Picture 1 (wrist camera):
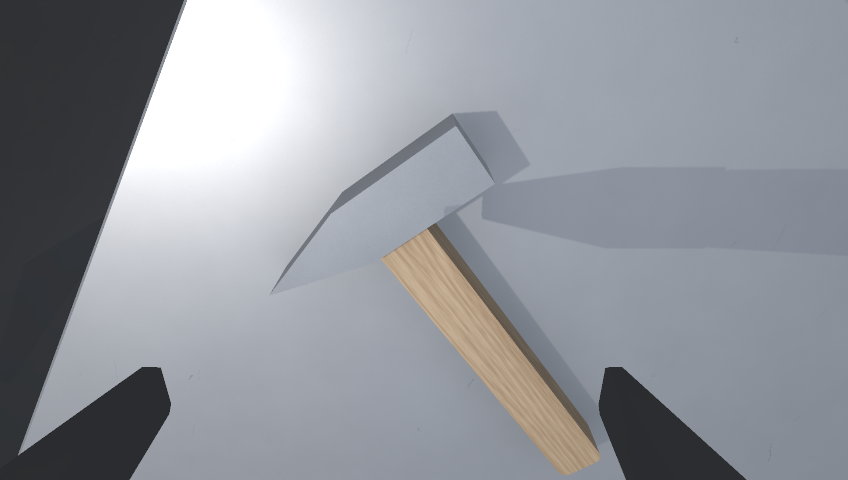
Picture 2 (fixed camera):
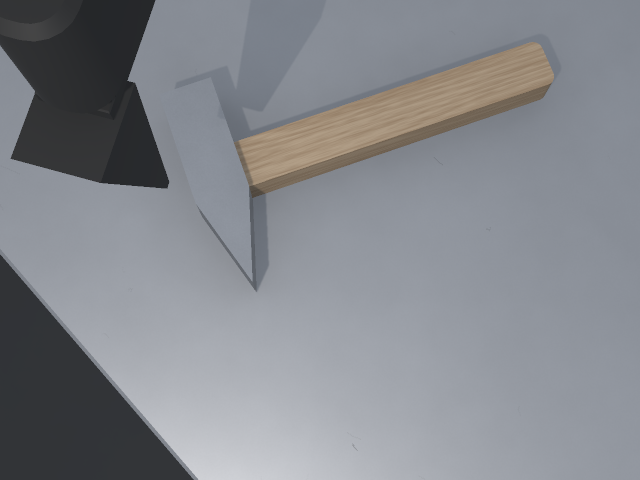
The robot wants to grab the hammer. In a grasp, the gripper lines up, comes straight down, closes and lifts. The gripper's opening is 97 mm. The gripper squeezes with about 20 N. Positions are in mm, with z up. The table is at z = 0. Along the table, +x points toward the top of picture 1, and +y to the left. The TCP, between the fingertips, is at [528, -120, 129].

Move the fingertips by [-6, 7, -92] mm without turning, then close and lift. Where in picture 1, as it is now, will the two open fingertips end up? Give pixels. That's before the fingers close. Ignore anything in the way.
[266, 240] and [506, 240]

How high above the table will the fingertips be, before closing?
37 mm

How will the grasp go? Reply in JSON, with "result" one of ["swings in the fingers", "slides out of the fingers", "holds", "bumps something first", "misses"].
{"result": "misses"}

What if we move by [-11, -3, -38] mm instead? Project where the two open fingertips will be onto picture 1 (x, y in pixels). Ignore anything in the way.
[245, 329] and [563, 329]
